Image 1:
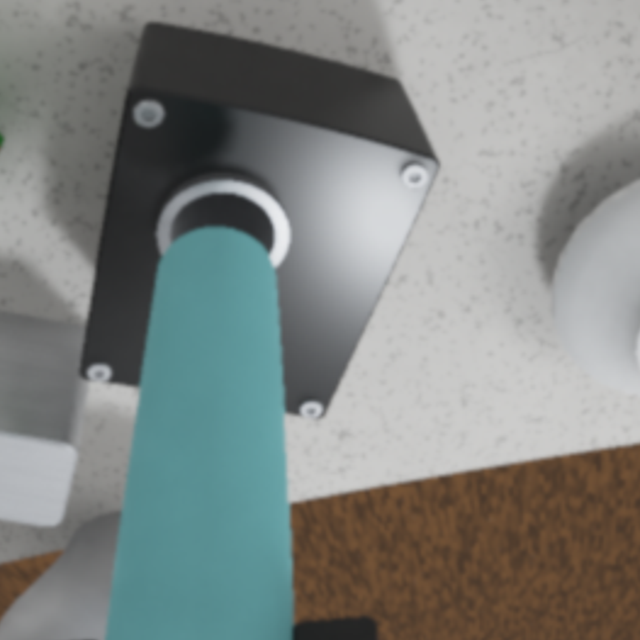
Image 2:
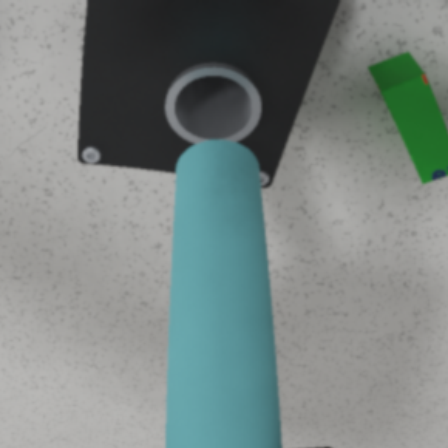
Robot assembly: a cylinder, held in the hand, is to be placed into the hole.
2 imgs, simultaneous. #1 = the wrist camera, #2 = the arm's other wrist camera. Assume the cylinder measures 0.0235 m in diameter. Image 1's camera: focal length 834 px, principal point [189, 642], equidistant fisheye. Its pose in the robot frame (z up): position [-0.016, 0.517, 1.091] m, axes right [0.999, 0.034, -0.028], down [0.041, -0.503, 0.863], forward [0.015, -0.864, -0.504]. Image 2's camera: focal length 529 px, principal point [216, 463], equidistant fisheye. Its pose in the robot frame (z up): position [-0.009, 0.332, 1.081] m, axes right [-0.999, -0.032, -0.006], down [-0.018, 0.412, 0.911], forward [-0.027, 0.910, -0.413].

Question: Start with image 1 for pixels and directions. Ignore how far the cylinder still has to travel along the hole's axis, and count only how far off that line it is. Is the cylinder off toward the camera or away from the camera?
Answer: toward the camera
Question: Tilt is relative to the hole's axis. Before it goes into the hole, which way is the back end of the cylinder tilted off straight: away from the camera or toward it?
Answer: The back end is tilted 5° toward the camera.
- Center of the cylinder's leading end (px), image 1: [216, 278]
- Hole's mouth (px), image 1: [222, 236]
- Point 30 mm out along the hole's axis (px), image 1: [223, 313]
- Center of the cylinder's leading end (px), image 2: [217, 171]
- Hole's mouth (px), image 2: [213, 108]
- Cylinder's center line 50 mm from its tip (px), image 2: [220, 308]
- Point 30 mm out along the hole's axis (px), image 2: [212, 156]
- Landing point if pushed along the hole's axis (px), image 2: [218, 126]
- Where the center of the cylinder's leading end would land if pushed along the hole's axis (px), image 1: [217, 211]
